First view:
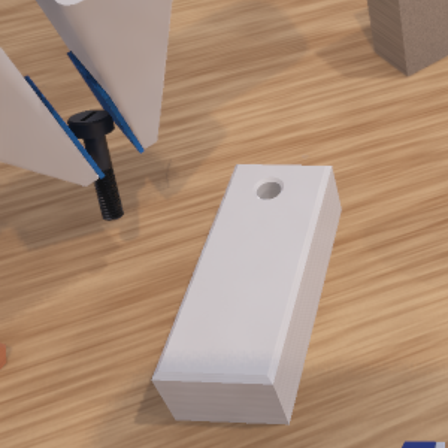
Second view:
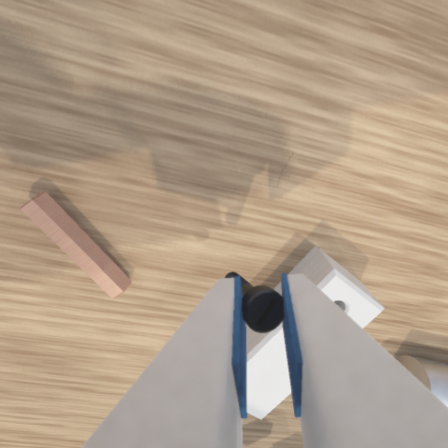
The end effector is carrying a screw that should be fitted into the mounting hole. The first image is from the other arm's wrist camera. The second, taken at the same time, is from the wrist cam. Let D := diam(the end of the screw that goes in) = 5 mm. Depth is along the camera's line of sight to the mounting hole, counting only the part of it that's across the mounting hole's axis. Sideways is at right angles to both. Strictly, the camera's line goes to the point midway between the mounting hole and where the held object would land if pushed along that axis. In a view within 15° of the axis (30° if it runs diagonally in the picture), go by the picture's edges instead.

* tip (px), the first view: (113, 216)
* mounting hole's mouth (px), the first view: (268, 188)
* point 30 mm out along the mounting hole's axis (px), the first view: (239, 96)
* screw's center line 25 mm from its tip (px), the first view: (90, 120)
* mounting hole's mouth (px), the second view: (337, 309)
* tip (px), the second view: (232, 279)
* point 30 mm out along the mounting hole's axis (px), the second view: (391, 392)
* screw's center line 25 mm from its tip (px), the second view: (264, 310)
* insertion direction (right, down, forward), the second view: [-0.09, -0.36, 0.93]
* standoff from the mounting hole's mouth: 0.0009 m
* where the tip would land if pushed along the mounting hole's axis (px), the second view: (231, 277)
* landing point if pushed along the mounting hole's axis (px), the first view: (114, 218)

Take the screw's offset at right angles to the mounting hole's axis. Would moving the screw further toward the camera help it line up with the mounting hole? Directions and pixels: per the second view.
No

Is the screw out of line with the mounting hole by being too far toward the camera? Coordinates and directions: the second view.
Yes

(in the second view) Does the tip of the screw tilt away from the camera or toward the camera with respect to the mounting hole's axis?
away

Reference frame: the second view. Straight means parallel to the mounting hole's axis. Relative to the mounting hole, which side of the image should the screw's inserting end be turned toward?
Right

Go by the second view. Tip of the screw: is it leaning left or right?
Left.

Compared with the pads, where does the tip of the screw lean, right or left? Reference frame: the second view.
left

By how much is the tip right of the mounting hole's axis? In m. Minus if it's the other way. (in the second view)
-0.0263

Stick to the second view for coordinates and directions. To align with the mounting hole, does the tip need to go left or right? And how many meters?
right, 0.0263 m

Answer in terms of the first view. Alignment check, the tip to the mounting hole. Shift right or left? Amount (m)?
right, 0.0360 m

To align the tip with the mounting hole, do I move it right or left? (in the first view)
right
